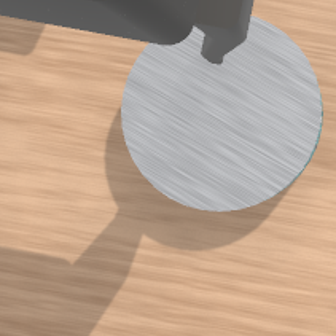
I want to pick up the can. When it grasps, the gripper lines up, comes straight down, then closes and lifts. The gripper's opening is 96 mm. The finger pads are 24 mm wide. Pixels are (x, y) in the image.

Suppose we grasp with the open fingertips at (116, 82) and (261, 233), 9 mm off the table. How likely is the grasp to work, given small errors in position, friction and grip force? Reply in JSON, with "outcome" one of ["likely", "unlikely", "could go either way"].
{"outcome": "could go either way"}
